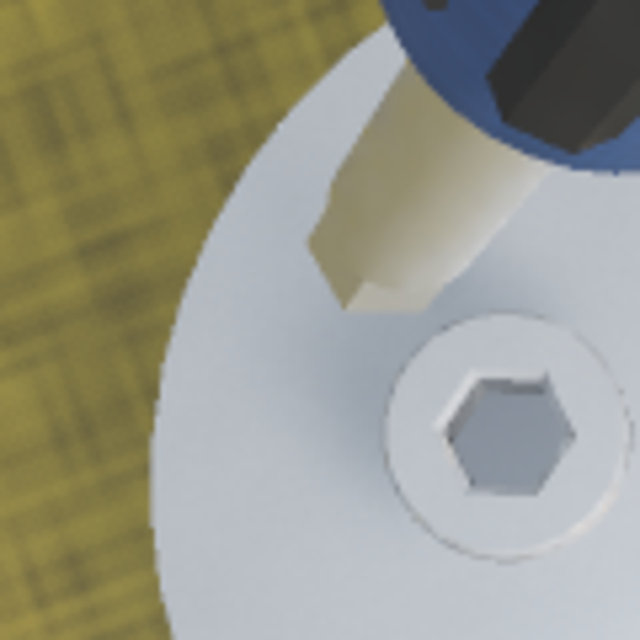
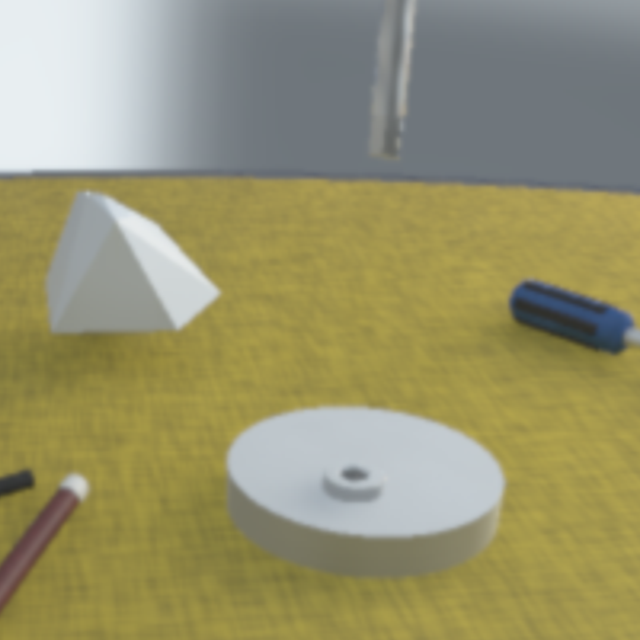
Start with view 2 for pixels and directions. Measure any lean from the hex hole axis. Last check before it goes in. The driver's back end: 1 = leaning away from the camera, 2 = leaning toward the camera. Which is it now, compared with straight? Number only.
1
